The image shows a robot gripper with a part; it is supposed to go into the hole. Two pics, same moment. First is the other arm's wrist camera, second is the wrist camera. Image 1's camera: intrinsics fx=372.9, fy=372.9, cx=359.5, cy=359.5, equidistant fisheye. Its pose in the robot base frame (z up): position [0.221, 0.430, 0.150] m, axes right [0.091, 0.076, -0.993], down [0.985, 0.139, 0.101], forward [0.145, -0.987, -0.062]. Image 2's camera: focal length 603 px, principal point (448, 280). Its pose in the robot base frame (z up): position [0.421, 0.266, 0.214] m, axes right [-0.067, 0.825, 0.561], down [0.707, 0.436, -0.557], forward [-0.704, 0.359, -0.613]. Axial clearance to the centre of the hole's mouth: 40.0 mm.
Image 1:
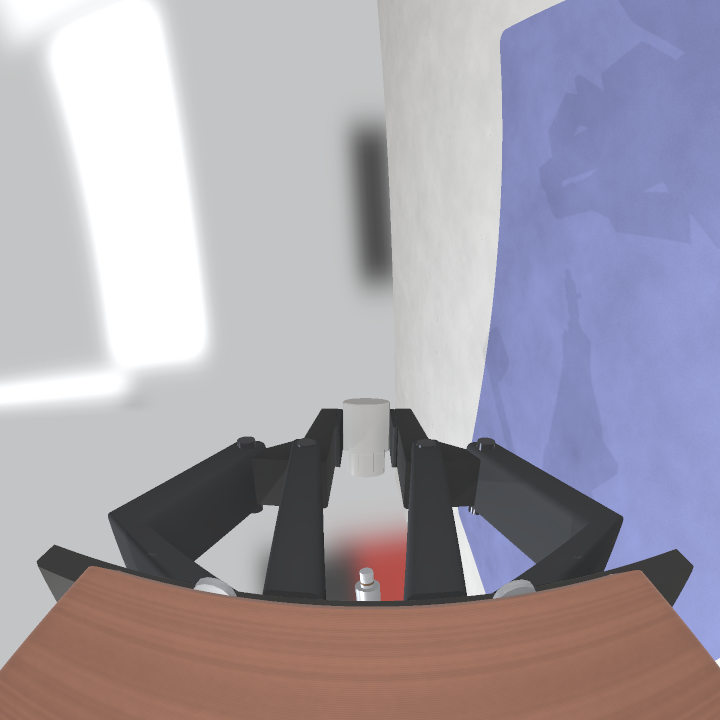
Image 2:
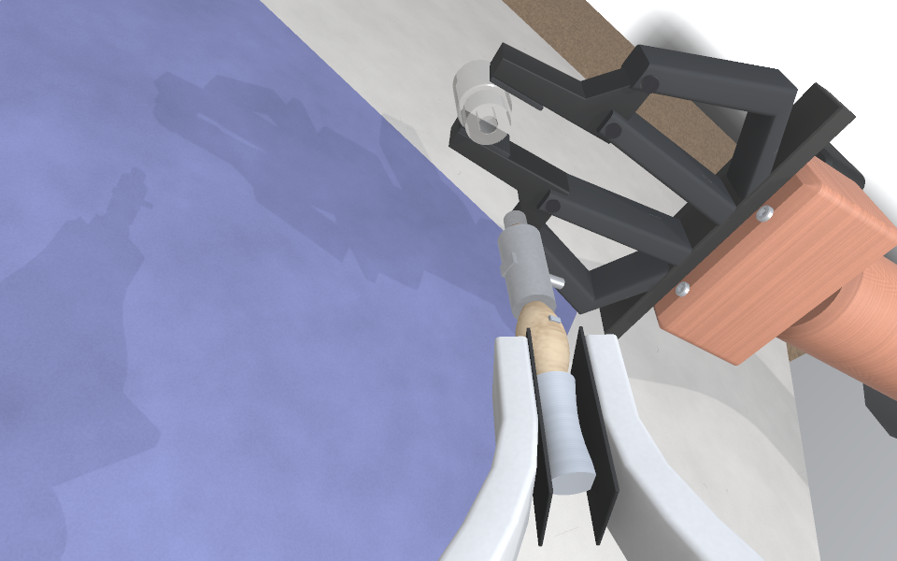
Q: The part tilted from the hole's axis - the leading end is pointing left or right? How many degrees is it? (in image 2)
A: right, 1 deg
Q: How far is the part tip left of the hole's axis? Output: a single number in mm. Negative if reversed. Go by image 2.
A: -0.7
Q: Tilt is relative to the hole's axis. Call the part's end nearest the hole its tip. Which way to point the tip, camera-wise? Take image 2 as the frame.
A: Away from the camera.
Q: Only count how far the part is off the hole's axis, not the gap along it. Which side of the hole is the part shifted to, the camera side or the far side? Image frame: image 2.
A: The far side, 1.2 mm.
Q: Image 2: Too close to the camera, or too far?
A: Too far.
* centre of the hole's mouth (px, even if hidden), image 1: (366, 471)
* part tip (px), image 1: (366, 570)
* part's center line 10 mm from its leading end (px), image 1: (367, 591)
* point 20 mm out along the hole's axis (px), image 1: (365, 523)
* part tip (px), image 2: (514, 218)
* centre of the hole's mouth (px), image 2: (488, 124)
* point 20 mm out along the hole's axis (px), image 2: (498, 165)
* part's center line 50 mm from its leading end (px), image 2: (558, 419)
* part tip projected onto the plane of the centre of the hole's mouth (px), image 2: (491, 127)
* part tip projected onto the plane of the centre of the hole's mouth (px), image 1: (367, 472)
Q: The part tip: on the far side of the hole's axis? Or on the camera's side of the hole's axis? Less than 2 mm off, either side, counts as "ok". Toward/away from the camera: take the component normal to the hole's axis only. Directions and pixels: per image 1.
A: ok
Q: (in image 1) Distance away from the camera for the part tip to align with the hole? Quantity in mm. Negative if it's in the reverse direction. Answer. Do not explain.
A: 1.3
